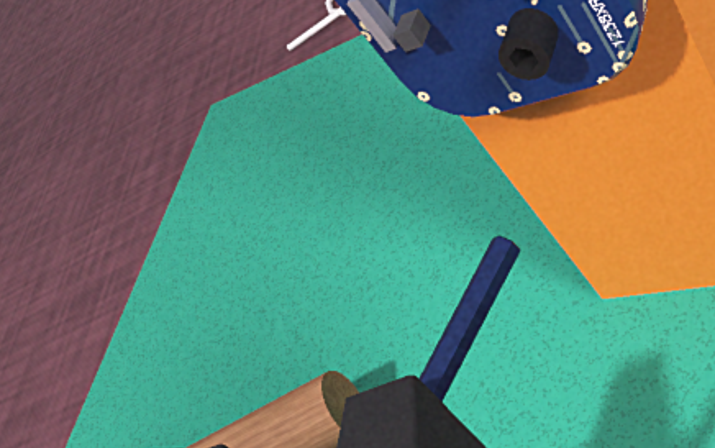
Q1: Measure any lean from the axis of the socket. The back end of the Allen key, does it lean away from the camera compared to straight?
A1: Yes

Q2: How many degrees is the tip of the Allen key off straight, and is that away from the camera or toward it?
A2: 18°, toward the camera

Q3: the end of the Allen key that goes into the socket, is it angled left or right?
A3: right

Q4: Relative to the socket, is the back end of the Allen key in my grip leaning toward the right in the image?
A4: No

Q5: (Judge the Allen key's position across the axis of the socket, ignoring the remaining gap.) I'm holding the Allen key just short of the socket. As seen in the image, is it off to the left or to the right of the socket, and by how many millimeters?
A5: To the right, 5 mm

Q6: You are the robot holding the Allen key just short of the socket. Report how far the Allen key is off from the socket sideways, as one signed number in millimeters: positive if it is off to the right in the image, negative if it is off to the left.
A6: +5 mm
